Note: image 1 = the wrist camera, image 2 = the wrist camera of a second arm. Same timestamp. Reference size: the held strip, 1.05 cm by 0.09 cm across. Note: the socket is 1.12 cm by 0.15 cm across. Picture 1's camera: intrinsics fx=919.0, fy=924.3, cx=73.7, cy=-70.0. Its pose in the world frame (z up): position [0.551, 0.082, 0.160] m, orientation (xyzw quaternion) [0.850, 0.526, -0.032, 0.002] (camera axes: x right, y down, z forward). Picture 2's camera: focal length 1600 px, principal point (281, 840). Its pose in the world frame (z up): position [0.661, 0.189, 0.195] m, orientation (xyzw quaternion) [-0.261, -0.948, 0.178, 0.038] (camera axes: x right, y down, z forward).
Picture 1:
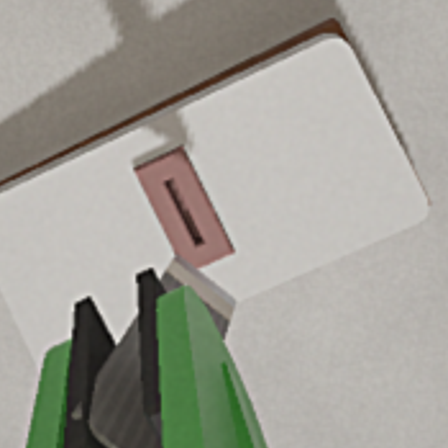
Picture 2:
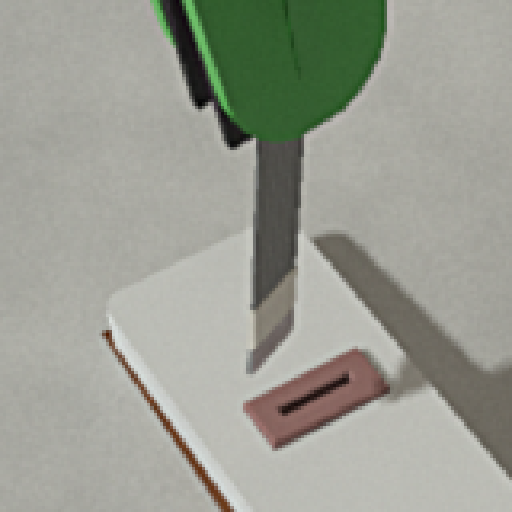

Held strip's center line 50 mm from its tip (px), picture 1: (142, 414)
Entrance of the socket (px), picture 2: (316, 393)
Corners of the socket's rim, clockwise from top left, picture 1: (163, 181), (172, 177), (203, 242), (195, 246)
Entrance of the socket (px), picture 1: (183, 211)
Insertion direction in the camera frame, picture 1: [0.14, -0.01, 0.99]

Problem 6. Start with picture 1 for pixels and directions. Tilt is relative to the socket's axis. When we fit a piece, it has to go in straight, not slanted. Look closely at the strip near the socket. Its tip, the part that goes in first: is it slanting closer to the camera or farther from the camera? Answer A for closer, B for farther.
B

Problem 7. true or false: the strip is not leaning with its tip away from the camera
false
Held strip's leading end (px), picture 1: (204, 278)

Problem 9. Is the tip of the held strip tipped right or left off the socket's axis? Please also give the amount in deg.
Right, 7 deg

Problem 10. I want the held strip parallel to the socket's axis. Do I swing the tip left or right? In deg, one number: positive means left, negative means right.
7
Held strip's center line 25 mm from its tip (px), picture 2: (278, 180)

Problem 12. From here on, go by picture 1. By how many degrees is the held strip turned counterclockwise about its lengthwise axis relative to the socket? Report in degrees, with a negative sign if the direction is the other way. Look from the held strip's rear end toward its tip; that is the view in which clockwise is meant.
30

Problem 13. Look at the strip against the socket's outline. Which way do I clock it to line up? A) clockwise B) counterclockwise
A
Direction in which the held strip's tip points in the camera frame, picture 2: [-0.05, 0.54, 0.84]

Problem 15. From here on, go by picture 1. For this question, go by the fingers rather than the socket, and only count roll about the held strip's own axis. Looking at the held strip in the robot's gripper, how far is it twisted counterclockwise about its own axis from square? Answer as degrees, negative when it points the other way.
29

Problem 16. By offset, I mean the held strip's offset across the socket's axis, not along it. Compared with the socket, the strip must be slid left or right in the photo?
Left

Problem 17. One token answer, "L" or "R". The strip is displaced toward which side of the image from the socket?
R

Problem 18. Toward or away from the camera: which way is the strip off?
Away from the camera

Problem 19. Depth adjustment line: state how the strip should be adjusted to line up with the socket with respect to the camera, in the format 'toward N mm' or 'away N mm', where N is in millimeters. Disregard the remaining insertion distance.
toward 5.4 mm
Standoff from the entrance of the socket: 12.5 mm
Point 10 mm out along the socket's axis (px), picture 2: (312, 341)
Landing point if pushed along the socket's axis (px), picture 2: (277, 416)
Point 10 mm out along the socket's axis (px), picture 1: (182, 233)
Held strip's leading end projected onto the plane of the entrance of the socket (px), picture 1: (205, 247)
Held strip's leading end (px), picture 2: (270, 351)
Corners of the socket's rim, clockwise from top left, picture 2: (278, 407), (347, 372), (353, 379), (283, 414)

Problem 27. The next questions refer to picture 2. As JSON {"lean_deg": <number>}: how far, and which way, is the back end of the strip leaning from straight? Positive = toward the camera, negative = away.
{"lean_deg": -7}

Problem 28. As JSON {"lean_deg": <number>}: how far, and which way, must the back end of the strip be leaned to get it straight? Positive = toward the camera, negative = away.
{"lean_deg": 7}
